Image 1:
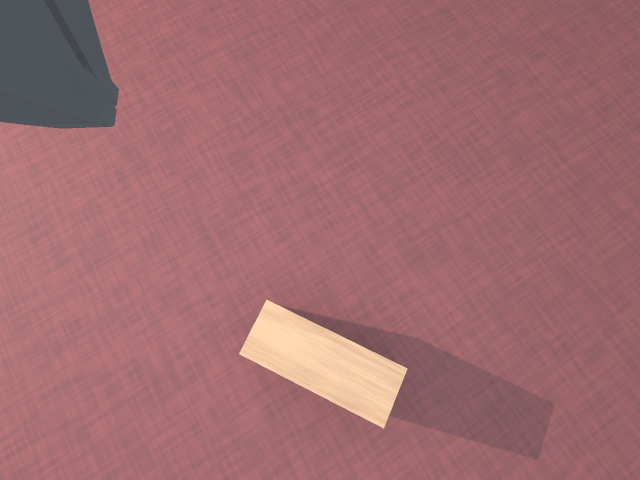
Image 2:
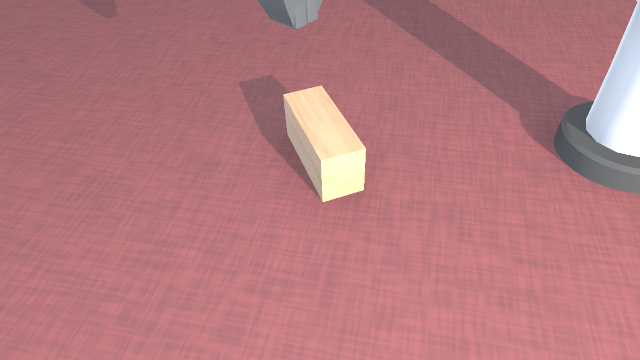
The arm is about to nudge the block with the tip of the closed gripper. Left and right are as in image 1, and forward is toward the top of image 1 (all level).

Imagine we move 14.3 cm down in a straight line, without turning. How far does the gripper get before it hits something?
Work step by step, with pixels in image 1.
Path of the gripper's tip: [89, 108] to [226, 237]
Height above the table: 16.0 cm to 1.7 cm
Nothing is in the way.
Answer: All the way
